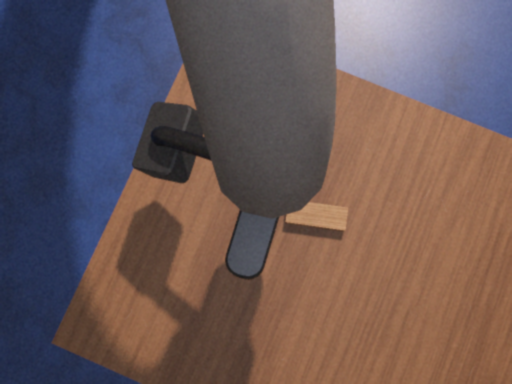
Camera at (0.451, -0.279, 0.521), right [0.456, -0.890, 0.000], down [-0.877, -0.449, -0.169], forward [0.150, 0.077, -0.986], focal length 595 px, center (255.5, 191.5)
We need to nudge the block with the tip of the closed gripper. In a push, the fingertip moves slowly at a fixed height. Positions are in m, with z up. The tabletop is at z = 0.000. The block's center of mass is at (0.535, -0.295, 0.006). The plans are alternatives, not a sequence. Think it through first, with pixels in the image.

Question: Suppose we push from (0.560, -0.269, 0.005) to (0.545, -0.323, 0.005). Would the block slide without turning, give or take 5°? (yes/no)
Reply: Center of mass: (316, 215)
Path: (302, 177) to (349, 220)
Looking along the push, its line passes 0.017 m left of the center of mass.
Pushing on the left turns it clockwise.
Answer: no

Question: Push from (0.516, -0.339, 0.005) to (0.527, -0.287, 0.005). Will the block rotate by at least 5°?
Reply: Center of mass: (316, 215)
Path: (352, 257) to (303, 219)
Looking along the push, its line passes 0.010 m left of the center of mass.
Pushing on the left turns it clockwise.
Answer: Yes.
